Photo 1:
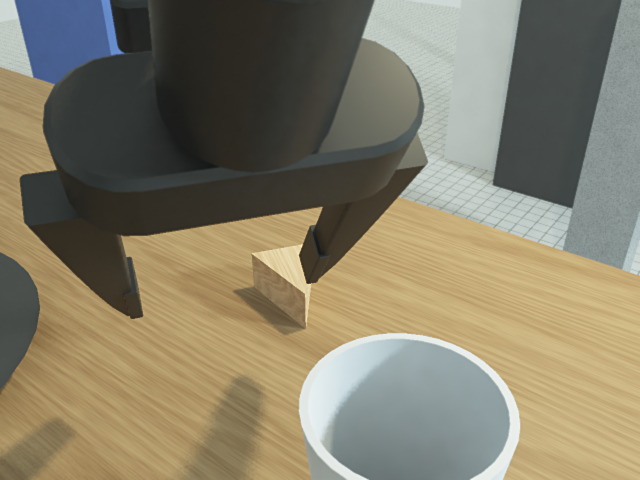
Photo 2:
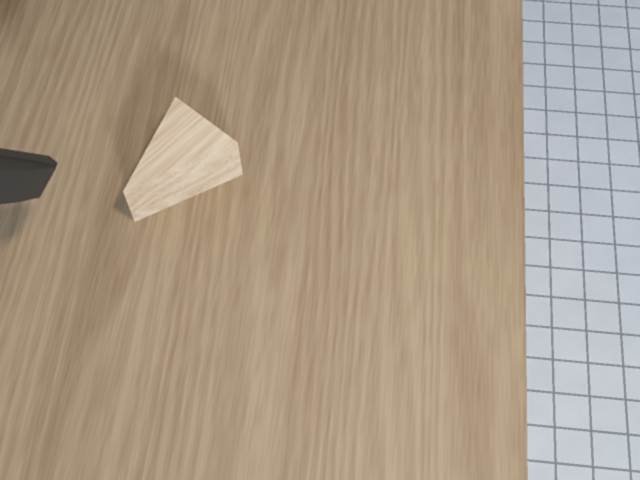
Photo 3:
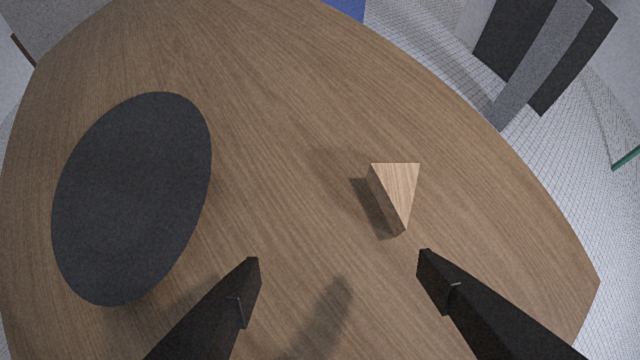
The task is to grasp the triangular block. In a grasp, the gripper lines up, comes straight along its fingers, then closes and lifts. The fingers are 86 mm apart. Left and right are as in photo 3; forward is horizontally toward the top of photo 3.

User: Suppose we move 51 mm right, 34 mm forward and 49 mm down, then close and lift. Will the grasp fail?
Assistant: No

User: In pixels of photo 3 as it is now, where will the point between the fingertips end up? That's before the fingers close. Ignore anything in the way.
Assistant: (399, 228)

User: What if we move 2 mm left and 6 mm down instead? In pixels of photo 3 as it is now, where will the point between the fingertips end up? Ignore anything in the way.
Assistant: (336, 270)

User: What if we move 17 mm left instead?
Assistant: (309, 270)
